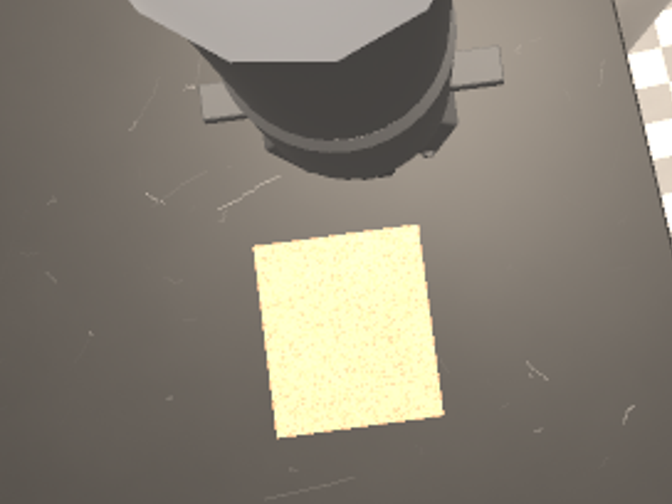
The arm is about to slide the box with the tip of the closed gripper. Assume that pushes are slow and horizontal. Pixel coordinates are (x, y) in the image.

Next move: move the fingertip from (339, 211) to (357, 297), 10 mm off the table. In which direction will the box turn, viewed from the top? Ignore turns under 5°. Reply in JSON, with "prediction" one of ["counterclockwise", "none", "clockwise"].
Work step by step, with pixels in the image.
In the image, it goes mostly down.
The center of mass is at (356, 326). Projected to the push's height, it's at (362, 324).
The push's line passes through the center of mass.
Pushing down, through the center of mass, slides it with almost no turn.
Answer: {"prediction": "none"}
